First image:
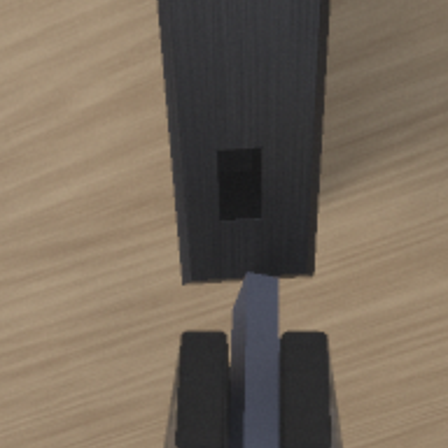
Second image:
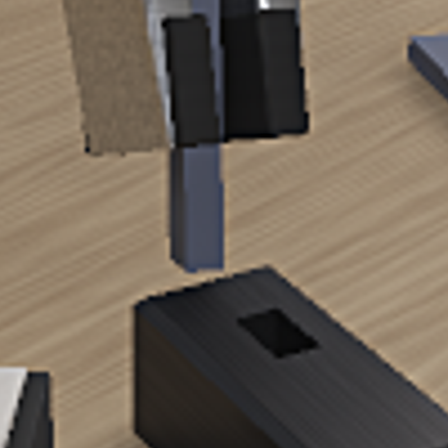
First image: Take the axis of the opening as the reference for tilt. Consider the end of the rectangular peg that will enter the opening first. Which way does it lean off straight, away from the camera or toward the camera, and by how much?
Toward the camera, 14.5°
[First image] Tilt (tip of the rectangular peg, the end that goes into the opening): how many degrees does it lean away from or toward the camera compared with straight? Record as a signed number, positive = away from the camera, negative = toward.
-14.5°
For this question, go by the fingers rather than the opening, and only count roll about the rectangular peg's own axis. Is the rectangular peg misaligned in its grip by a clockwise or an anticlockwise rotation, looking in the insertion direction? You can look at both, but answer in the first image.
Clockwise
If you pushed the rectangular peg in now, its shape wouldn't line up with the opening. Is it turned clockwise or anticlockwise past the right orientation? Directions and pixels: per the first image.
It's turned clockwise past it.
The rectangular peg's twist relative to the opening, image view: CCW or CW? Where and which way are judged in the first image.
CW
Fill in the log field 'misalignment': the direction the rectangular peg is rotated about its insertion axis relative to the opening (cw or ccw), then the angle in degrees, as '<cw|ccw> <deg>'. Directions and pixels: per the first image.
cw 15.2
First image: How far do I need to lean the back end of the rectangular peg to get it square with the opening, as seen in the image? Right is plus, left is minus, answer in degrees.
8.4°
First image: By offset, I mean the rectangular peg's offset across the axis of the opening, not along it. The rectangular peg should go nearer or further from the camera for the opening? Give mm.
Nearer, 16.7 mm.
